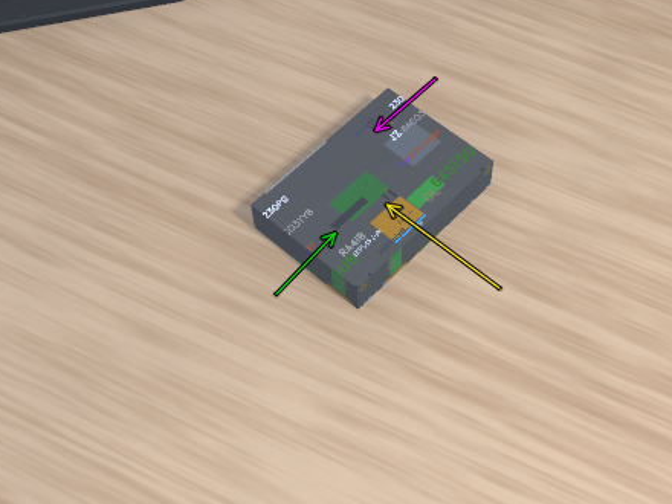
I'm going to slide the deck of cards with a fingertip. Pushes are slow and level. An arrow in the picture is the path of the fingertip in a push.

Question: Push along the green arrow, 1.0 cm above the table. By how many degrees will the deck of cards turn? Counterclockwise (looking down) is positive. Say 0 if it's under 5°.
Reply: 0
